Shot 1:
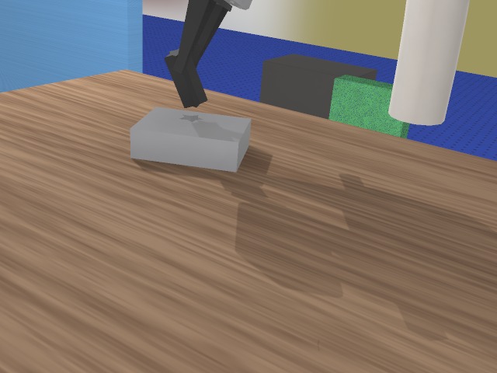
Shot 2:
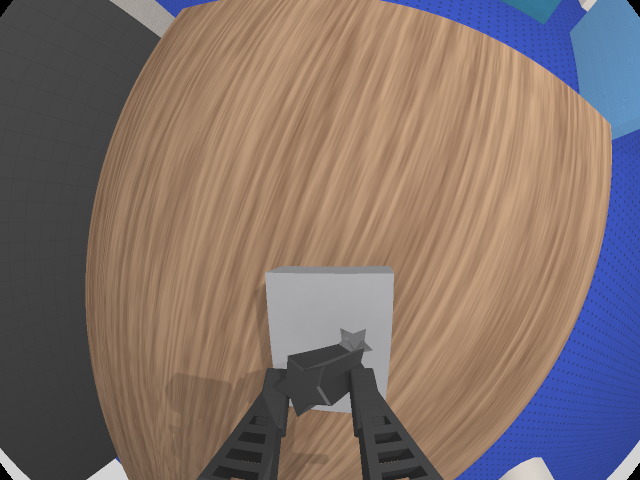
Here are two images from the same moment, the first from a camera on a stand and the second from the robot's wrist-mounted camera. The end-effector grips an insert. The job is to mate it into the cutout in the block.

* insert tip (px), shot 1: (196, 103)
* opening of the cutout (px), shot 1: (191, 118)
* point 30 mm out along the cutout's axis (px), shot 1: (192, 87)
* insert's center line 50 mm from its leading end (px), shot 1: (177, 54)
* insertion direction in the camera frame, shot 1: [-0.08, 0.91, 0.41]
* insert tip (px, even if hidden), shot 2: (349, 363)
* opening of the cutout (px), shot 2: (352, 344)
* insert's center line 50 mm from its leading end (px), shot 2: (303, 386)
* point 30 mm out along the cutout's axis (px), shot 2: (347, 371)
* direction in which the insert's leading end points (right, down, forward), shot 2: [0.42, 0.30, 0.86]
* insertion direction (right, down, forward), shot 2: [0.21, -0.04, 0.98]
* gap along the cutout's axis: 1.53 cm
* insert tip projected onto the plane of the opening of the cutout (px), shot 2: (351, 350)
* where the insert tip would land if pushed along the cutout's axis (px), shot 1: (195, 118)

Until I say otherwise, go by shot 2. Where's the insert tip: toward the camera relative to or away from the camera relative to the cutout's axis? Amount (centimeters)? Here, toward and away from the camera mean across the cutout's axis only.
away, 0.43 cm

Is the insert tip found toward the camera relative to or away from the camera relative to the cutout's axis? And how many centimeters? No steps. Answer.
away, 0.43 cm

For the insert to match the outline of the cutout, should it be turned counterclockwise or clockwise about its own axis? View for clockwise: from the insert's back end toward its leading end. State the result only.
counterclockwise

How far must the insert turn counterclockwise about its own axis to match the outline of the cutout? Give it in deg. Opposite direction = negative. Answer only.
3

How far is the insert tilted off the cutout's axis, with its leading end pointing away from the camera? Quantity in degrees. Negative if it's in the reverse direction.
18

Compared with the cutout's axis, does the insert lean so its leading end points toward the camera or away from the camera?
away

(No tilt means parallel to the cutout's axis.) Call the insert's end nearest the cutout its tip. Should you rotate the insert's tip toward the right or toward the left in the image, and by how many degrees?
Toward the left, 16°
